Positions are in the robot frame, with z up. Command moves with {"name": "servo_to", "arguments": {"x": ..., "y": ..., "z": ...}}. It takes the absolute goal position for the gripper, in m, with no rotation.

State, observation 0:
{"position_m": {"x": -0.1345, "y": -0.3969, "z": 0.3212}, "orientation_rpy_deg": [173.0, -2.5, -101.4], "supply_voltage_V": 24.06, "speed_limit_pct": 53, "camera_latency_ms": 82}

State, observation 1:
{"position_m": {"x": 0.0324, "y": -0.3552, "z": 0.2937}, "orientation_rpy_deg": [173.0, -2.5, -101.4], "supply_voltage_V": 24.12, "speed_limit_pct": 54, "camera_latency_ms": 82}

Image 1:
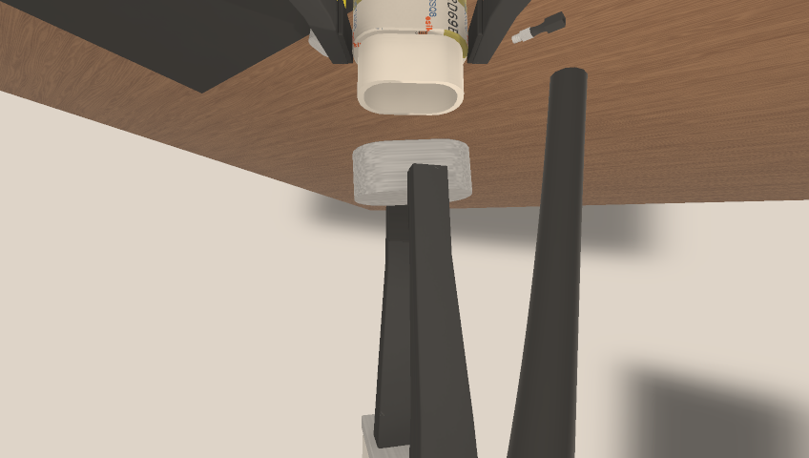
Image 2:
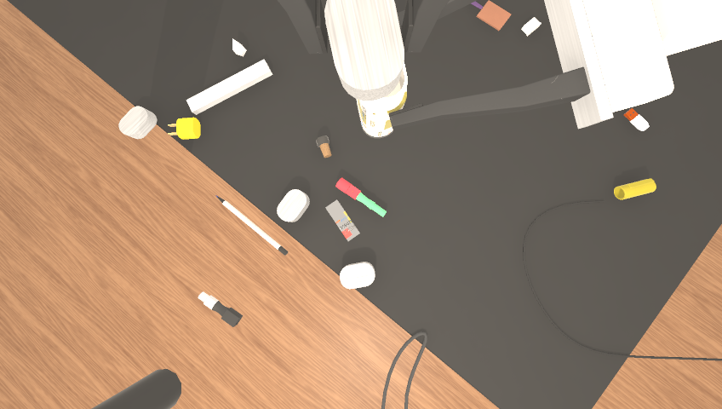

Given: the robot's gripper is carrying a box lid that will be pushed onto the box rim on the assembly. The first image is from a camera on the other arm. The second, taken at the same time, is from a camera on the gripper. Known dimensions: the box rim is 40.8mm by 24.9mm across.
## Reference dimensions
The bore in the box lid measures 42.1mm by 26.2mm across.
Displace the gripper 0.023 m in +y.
{"name": "servo_to", "arguments": {"x": 0.0324, "y": -0.3322, "z": 0.2937}}
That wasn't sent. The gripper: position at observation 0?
{"x": -0.1345, "y": -0.3969, "z": 0.3212}
